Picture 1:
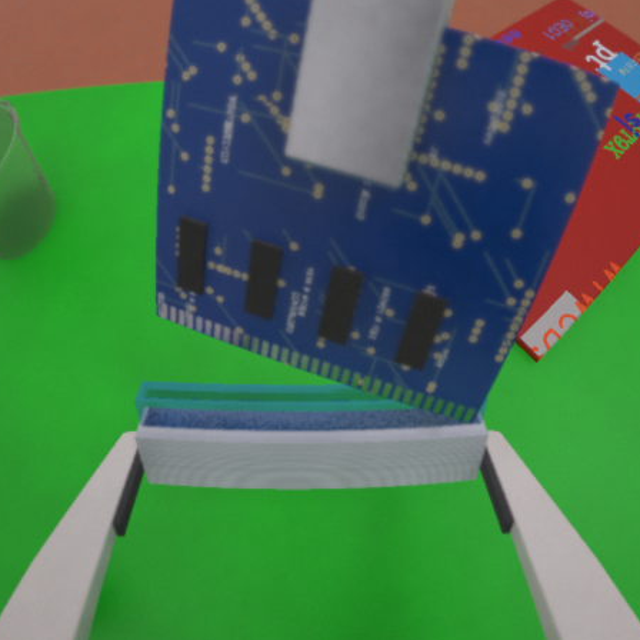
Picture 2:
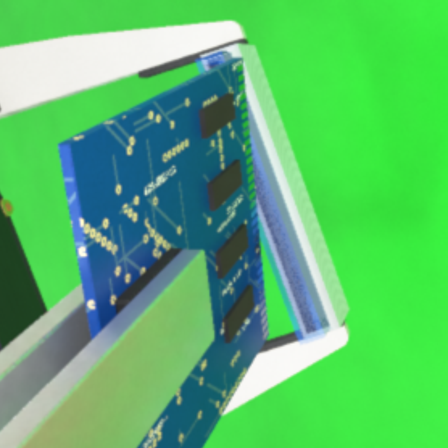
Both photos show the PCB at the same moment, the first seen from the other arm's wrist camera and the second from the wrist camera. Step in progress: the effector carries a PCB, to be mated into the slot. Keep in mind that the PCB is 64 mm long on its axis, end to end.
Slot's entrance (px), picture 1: (311,394)
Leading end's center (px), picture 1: (307,369)
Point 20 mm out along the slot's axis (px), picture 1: (311,307)
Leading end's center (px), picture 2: (253,203)
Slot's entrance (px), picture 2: (261,201)
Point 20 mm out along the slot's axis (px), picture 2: (234,218)
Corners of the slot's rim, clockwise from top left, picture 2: (205,65), (216,62), (315,331), (304,335)
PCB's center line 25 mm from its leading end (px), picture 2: (210,250)
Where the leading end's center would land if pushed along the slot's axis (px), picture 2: (261,198)
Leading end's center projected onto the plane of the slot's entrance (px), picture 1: (308,394)

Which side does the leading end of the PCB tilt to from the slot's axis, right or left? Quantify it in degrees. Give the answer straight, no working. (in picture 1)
Left, 9°

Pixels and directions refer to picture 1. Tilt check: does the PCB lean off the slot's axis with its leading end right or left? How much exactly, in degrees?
Left, 9°

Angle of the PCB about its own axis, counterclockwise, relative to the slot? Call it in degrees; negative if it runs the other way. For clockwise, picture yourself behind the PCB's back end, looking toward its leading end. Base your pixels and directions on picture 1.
-18

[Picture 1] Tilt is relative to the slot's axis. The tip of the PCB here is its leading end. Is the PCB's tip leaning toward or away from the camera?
It's leaning away from the camera.

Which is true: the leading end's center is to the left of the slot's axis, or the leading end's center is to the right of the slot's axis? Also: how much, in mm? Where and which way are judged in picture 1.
Left, 0.7 mm

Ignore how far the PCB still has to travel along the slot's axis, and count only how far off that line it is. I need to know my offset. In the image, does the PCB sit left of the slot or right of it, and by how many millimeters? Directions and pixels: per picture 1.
Left of it, 0.7 mm

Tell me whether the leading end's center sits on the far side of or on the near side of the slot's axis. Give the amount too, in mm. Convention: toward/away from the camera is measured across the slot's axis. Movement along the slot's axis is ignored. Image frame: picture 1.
Far side, 0.1 mm

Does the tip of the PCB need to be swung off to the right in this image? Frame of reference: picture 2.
No.

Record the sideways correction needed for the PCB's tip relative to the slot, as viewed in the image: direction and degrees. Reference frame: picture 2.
Left, 3°
